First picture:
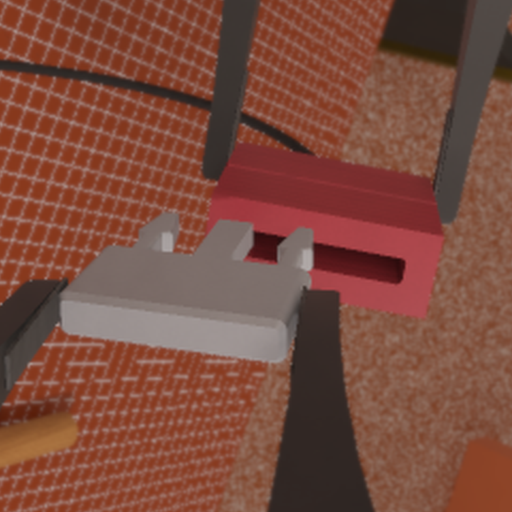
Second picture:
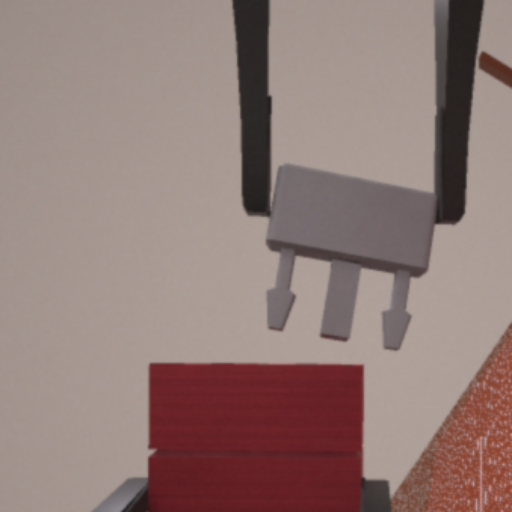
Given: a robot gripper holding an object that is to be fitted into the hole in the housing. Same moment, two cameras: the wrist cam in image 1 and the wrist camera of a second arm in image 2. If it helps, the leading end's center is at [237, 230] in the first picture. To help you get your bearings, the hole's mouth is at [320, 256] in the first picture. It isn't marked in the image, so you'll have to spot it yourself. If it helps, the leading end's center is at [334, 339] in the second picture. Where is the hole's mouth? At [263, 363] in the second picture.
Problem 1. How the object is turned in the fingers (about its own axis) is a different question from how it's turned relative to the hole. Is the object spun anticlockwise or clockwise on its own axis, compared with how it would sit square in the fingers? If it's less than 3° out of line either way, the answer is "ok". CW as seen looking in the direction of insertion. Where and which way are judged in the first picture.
ok

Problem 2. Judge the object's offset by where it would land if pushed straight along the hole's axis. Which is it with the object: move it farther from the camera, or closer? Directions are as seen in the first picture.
Move it farther from the camera, 3 mm.

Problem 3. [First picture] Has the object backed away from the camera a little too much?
No

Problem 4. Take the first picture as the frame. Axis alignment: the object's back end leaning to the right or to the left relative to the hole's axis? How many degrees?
8° left

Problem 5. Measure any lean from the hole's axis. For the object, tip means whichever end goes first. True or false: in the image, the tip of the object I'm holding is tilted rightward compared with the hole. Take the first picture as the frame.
True

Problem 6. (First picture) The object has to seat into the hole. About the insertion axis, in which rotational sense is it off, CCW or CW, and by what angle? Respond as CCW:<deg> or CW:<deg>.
CCW:8

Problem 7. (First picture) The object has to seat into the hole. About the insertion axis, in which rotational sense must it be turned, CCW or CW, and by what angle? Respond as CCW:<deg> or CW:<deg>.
CW:8

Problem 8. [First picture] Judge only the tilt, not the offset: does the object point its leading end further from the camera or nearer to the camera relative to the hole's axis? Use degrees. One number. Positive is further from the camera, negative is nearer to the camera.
-6

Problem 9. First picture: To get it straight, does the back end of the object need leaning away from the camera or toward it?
Toward the camera

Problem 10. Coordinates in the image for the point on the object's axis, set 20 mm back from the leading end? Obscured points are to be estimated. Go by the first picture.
[202, 280]

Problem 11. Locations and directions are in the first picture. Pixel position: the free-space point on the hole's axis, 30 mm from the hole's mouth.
[311, 326]

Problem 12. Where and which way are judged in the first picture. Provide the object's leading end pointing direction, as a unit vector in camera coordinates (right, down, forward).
[0.18, -0.31, 0.93]

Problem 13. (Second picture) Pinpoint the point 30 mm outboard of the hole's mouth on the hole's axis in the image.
[264, 231]

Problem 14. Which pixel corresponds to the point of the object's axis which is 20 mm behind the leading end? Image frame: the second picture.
[348, 251]

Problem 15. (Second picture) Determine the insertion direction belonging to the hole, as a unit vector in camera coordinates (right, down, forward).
[-0.01, 1.00, 0.00]

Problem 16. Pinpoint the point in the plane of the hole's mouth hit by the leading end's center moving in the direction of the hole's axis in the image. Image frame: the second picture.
[333, 364]

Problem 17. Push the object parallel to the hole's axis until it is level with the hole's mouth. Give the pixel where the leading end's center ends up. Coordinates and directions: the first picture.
[240, 220]

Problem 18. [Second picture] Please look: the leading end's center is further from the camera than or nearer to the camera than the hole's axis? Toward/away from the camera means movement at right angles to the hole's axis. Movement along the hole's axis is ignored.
nearer

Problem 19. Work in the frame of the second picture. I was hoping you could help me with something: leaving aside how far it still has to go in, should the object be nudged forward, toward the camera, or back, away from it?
back
